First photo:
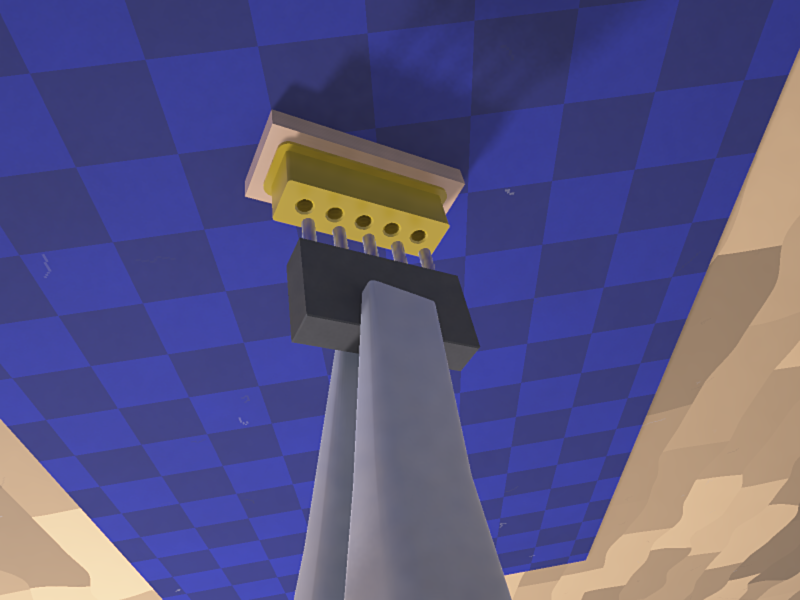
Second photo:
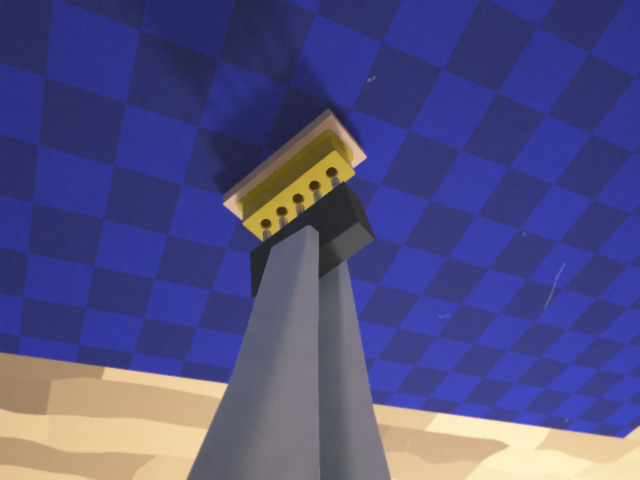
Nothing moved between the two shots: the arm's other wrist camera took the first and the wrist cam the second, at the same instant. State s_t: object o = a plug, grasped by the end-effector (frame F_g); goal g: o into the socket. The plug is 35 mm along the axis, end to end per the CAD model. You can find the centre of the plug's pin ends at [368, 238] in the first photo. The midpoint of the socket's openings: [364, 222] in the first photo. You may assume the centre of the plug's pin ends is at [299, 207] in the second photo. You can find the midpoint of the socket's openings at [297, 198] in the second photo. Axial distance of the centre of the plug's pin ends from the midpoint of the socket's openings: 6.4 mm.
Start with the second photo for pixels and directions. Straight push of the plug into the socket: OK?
Yes. It's lined up and straight, so slide it straight in.
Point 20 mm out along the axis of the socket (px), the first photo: [374, 276]
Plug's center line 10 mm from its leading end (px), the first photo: [374, 265]
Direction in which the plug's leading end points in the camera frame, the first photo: [-0.16, -0.72, 0.68]
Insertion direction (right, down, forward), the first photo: [-0.16, -0.72, 0.67]
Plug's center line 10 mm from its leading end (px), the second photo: [303, 222]
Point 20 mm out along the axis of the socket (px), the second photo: [304, 229]
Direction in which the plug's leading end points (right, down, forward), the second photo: [-0.14, -0.59, 0.80]
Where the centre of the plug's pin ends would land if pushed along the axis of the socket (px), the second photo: [298, 198]
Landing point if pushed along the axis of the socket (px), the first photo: [365, 222]
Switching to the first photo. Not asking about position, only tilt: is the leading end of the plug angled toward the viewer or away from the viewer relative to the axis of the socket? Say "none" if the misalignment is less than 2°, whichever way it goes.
none
